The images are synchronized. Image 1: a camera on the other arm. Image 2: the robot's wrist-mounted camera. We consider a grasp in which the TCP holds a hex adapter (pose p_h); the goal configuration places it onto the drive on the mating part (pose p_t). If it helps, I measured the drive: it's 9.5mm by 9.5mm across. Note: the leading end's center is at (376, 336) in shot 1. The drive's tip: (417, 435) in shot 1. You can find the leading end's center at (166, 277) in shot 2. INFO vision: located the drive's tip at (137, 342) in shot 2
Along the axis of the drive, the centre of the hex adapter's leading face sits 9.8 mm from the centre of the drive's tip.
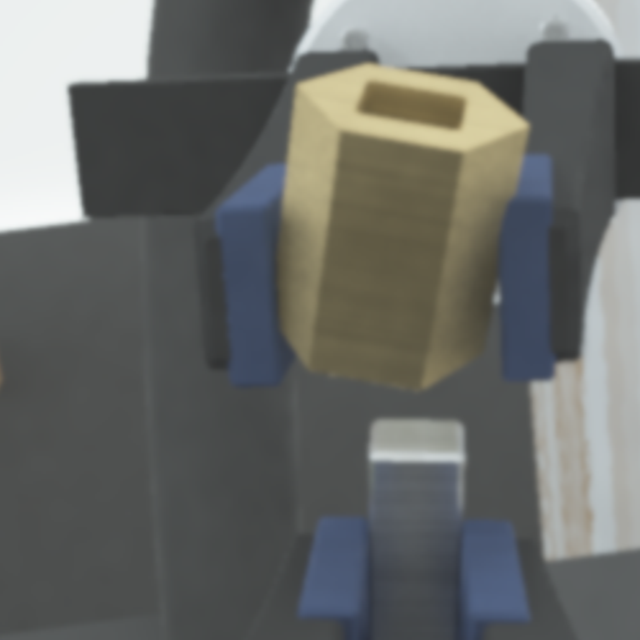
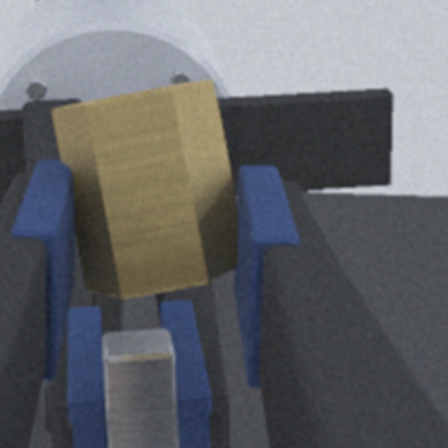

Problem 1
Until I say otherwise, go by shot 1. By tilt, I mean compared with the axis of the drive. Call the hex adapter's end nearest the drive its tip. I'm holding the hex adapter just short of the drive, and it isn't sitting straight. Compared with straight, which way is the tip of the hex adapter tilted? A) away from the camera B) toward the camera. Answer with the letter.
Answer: A
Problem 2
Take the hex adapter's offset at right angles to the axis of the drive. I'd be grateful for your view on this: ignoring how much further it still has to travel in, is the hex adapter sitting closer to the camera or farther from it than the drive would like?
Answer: farther
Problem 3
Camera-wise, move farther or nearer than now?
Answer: Nearer
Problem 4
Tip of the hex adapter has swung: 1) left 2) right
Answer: 1
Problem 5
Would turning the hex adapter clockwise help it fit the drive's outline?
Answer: No.
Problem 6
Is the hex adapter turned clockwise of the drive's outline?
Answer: Yes.
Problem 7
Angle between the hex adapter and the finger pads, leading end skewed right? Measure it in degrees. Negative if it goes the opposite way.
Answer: -12.3
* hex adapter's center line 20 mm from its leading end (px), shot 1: (405, 153)
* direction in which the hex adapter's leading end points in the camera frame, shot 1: [-0.14, 0.86, 0.49]
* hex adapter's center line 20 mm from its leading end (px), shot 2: (138, 130)
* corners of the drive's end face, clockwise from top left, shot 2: (106, 332), (164, 328), (169, 351), (108, 356)
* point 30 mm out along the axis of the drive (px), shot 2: (126, 127)
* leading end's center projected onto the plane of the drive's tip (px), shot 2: (170, 347)
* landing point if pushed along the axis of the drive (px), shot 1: (375, 425)
